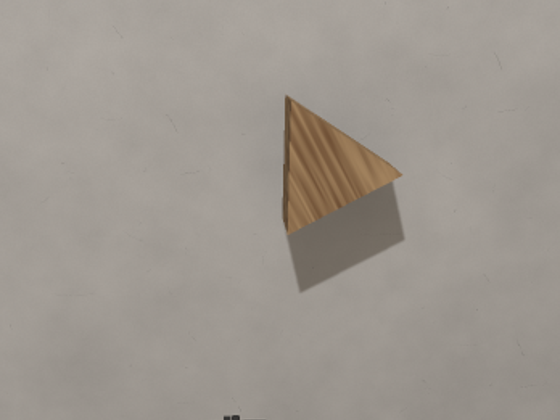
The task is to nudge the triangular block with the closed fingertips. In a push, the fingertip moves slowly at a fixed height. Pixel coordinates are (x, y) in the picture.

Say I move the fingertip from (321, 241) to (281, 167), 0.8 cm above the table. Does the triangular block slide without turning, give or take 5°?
No.
